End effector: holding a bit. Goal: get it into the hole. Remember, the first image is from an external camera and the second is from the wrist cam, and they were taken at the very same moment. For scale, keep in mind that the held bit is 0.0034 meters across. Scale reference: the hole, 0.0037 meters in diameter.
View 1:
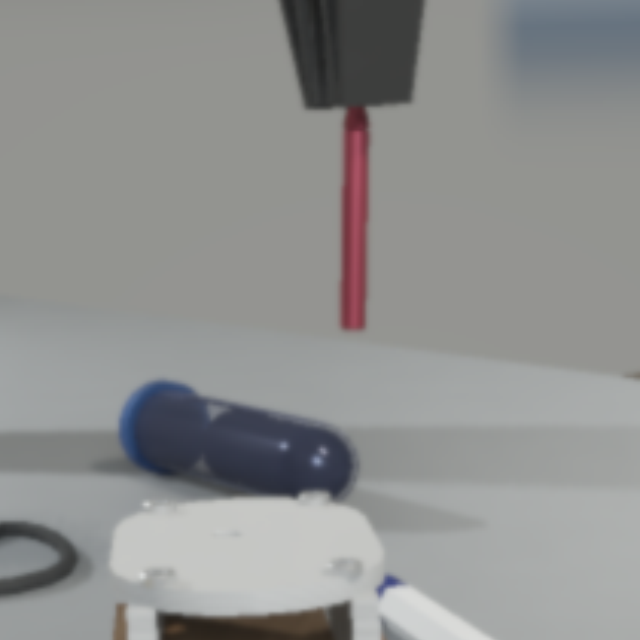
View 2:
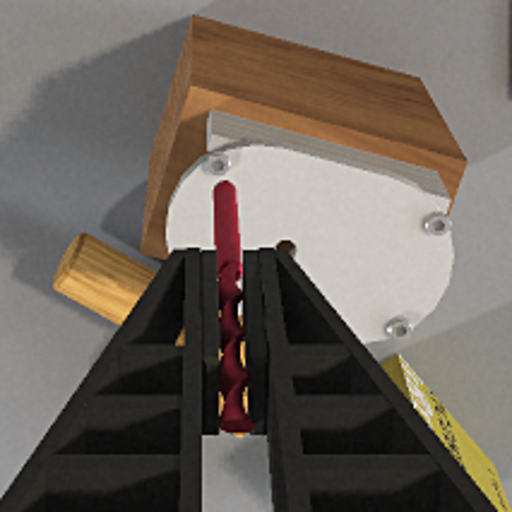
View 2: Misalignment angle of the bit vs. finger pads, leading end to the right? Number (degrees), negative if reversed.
0

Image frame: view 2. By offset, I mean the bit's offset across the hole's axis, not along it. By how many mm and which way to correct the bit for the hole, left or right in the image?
8.4 mm right

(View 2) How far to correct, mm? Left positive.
-8.4 mm

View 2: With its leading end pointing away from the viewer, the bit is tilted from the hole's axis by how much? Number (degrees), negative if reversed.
3

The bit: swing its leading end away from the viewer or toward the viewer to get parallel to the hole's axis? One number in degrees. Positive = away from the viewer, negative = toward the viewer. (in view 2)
-3

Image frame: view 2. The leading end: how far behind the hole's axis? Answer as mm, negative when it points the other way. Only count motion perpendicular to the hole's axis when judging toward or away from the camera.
-22.8
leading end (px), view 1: x=352, y=329
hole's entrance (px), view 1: x=227, y=533
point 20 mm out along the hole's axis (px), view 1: x=219, y=368
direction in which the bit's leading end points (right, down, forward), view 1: [-0.02, 0.97, 0.24]
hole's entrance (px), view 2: x=285, y=250
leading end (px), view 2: x=224, y=190
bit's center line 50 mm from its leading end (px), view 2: x=235, y=391
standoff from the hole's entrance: 22.4 mm
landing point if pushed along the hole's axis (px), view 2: x=221, y=129
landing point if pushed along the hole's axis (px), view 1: x=357, y=499

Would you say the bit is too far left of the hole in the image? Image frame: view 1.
No

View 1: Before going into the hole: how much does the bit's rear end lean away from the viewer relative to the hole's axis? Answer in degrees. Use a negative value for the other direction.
1

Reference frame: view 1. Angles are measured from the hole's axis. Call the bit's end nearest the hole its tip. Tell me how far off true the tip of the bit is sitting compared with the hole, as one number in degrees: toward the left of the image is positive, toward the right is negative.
3°

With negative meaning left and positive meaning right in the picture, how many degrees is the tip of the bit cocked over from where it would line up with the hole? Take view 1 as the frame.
-3°
